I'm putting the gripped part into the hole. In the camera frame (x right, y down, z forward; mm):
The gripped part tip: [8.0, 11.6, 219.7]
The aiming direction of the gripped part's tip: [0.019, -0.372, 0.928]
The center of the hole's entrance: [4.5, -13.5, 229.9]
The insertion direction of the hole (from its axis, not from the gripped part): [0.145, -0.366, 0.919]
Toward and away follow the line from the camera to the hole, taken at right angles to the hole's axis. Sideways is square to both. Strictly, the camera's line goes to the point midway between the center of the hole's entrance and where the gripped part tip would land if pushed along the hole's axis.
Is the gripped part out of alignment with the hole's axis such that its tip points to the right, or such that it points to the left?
Left
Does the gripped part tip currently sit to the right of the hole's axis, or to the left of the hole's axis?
Right
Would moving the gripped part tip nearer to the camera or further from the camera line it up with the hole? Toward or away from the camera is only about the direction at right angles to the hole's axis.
Nearer
